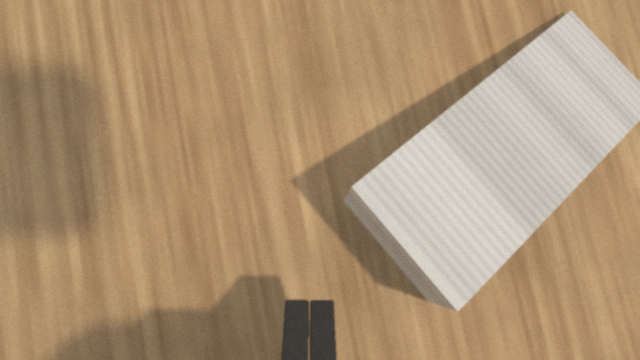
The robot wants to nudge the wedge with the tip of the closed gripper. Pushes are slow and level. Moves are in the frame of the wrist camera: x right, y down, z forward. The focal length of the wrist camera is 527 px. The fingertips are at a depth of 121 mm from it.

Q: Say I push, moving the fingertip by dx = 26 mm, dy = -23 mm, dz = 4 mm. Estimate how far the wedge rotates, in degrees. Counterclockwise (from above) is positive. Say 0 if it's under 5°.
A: 0

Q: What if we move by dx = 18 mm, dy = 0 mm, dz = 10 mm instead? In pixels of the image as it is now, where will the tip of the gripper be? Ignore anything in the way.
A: (384, 311)

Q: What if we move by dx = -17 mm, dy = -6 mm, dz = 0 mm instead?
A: (235, 296)

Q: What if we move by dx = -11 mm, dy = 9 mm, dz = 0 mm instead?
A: (262, 359)

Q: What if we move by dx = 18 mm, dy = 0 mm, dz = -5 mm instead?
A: (390, 327)
